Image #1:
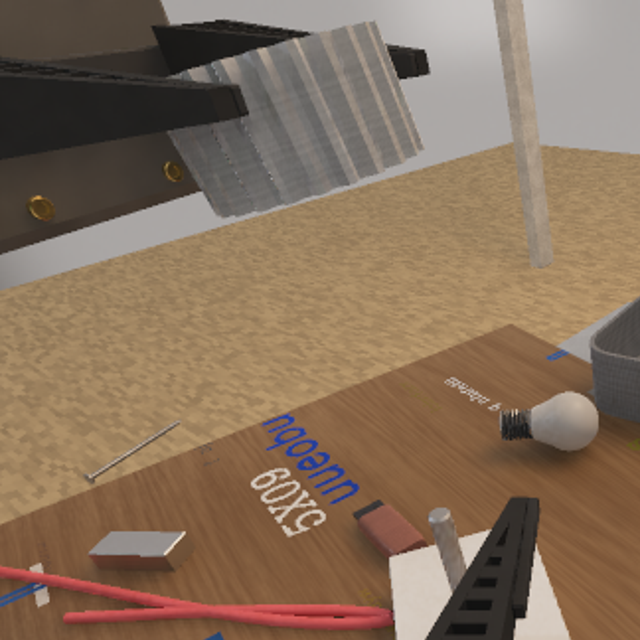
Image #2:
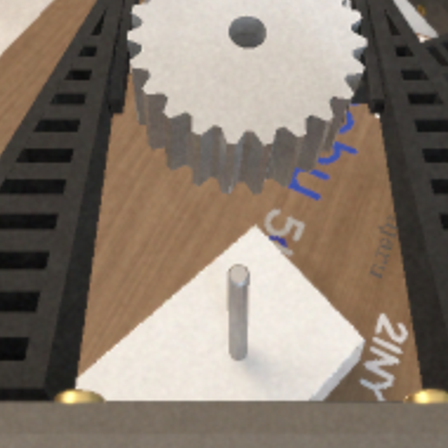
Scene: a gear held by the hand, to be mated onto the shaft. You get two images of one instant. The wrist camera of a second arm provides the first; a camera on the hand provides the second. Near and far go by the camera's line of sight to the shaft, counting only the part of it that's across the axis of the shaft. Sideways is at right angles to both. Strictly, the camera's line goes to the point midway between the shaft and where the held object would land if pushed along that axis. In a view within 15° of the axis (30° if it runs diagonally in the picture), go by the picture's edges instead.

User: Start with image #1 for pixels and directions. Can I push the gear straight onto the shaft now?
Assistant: No. Tilt the gear's top 9° to the right and 5° nearer to the camera, pivoting on its lower end. Shift the gear 2.5 mm to the right and 2.4 mm nearer to the camera. Then push it straight on.
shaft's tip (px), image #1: (438, 513)
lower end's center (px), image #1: (323, 179)
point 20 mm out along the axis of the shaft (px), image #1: (422, 458)
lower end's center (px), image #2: (240, 90)
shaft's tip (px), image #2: (238, 273)
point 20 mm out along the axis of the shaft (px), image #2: (238, 241)
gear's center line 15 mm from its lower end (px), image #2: (245, 52)
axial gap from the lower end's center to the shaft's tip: 91.4 mm
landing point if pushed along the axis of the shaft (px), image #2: (238, 285)
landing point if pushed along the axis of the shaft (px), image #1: (428, 510)
